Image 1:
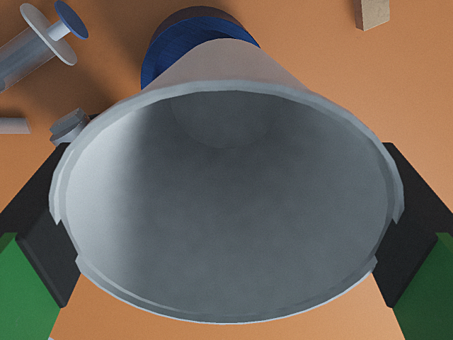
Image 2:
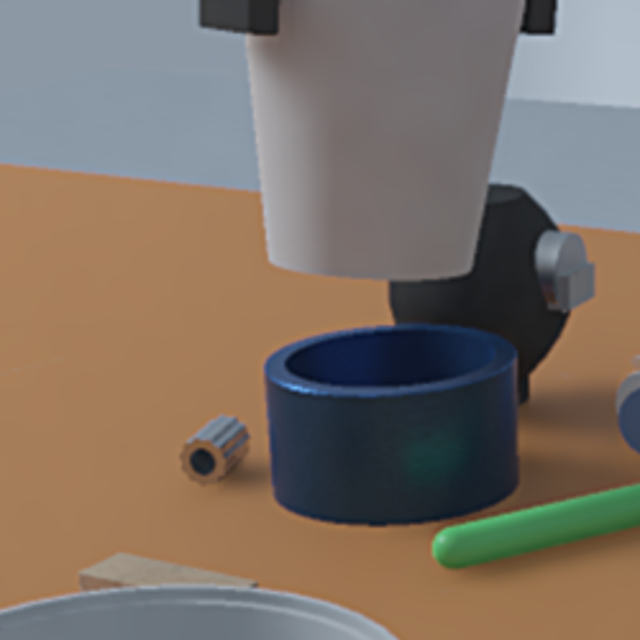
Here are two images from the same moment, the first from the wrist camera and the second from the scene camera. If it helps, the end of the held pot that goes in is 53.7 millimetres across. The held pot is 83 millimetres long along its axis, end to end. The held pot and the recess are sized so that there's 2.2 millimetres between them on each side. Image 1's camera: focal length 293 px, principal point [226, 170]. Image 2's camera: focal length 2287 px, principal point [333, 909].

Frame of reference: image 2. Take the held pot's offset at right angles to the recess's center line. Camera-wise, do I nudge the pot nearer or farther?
farther
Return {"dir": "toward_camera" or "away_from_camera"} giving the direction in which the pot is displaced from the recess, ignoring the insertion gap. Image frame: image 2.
{"dir": "toward_camera"}
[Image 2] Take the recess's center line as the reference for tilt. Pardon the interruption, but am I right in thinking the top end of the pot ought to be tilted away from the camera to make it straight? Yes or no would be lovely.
No
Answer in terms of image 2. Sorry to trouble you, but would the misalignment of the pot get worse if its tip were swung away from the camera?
No
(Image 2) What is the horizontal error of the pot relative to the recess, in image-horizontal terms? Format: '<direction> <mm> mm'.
left 4.0 mm
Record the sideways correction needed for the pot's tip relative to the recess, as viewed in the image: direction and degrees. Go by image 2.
Right, 6°
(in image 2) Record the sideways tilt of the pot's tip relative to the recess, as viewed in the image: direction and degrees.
Left, 6°
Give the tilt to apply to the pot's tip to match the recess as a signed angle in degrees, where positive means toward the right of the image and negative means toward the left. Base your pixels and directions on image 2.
+6°
